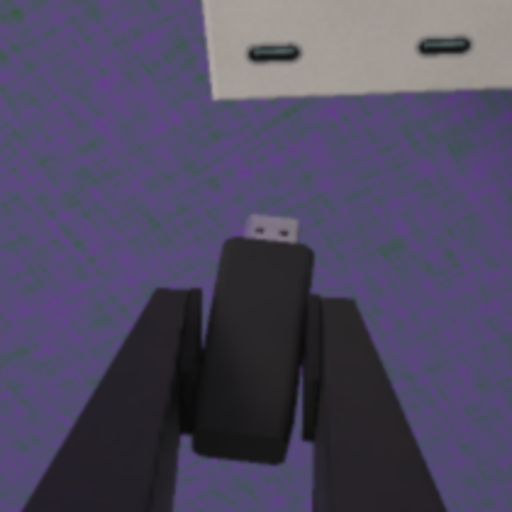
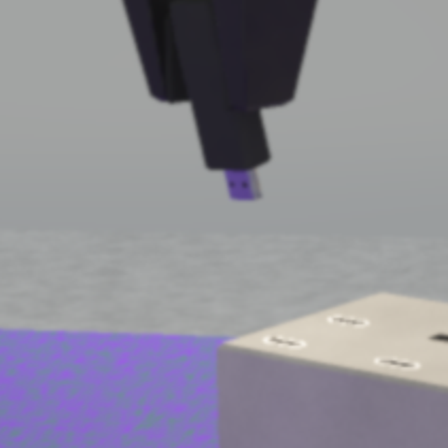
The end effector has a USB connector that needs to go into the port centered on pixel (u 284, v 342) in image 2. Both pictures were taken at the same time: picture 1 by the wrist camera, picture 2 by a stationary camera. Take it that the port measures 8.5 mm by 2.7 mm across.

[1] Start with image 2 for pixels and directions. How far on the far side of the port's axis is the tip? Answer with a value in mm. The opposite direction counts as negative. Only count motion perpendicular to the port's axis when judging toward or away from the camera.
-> -9.1

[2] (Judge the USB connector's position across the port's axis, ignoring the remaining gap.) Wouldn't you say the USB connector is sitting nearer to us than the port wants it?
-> Yes

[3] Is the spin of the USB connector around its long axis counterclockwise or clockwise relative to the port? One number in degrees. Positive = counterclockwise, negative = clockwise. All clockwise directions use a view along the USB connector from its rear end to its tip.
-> -6

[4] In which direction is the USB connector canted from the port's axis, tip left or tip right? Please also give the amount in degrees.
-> right, 12 deg

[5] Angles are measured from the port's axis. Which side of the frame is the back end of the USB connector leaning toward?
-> Left

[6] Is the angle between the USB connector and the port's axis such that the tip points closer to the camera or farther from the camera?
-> farther

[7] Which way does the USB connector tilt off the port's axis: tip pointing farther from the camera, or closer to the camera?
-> farther
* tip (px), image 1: [273, 221]
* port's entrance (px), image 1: [273, 53]
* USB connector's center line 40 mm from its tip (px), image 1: [239, 444]
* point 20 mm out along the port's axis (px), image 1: [270, 114]
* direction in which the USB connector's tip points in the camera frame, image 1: [0.12, -0.79, 0.60]
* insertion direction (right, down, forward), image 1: [0.03, -0.66, 0.75]
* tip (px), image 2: [246, 198]
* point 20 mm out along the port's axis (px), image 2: [283, 246]
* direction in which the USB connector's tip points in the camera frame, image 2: [0.23, 0.93, 0.29]
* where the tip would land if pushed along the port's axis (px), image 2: [249, 354]
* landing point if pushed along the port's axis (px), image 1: [279, 115]

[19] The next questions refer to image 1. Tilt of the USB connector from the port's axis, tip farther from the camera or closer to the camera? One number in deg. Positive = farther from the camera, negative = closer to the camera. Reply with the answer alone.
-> -12

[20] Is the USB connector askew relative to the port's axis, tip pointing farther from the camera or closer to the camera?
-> closer

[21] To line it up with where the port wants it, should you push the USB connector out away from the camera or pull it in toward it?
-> Pull in

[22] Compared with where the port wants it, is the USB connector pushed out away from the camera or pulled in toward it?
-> Pushed out
